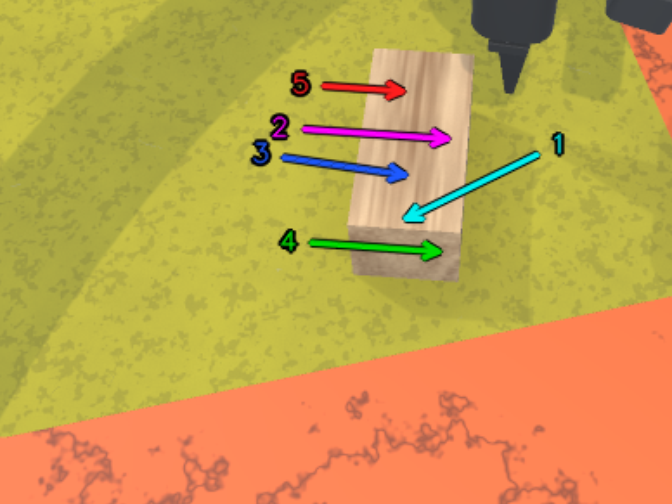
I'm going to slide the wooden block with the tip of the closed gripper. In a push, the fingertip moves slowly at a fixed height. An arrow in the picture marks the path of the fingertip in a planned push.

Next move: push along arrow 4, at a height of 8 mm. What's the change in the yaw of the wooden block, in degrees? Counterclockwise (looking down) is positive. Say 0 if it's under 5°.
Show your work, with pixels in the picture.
The push goes from [311, 242] to [438, 251].
In the picture, it goes mostly right.
The center of mass is at [415, 162]. Projected to the push's height, it's at [415, 179].
The push's line passes below the center of mass.
Pushing right, below the center of mass, turns it counterclockwise.
Answer: 38
